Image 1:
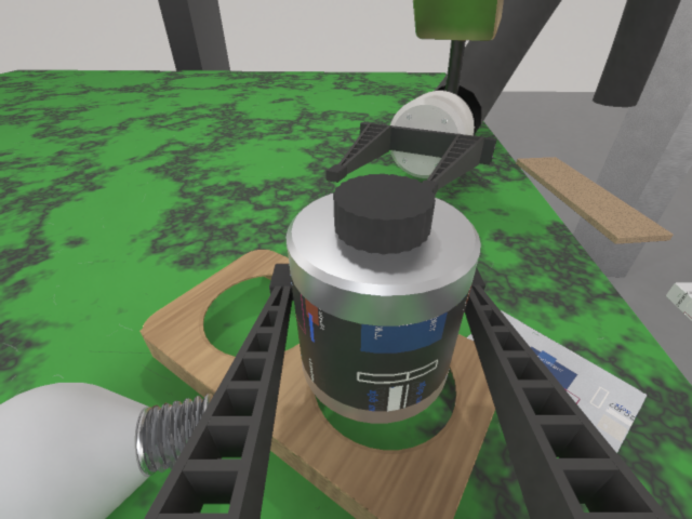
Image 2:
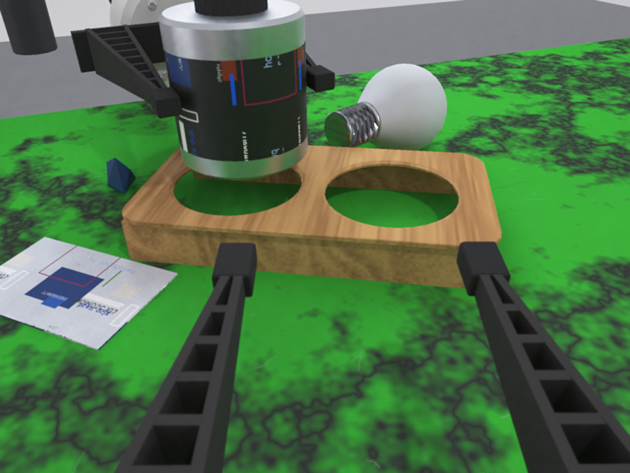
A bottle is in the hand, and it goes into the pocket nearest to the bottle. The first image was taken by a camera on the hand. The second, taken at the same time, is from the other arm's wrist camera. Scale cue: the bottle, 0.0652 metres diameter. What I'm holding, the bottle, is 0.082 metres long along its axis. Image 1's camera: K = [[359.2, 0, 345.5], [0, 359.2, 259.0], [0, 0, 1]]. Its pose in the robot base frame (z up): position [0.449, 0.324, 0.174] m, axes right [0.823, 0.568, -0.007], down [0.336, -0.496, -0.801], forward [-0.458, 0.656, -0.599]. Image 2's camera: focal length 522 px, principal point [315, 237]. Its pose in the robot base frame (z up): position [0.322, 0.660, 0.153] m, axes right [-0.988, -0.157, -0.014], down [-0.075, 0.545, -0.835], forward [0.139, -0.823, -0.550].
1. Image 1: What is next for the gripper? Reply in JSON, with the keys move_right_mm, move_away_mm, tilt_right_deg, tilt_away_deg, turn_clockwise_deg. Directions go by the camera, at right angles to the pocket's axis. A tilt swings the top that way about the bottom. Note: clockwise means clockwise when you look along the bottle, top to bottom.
{"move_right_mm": 5.6, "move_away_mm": 0.8, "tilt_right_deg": 0, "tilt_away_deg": 0, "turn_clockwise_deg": 0}
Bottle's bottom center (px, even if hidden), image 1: [373, 357]
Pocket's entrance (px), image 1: [384, 376]
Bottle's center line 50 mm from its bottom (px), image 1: [379, 271]
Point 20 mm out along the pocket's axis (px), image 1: [386, 349]
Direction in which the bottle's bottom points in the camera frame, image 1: [0.01, 0.80, 0.60]
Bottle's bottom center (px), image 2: [245, 153]
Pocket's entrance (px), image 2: [238, 180]
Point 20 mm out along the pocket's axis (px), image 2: [234, 146]
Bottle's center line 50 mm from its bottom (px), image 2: [236, 54]
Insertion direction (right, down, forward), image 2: [0.01, 0.83, 0.55]
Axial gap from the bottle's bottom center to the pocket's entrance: 15.0 mm
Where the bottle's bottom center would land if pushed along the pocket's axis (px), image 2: [248, 178]
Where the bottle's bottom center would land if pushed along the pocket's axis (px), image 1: [372, 376]
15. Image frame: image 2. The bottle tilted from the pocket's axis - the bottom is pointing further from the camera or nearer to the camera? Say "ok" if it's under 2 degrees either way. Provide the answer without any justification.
ok
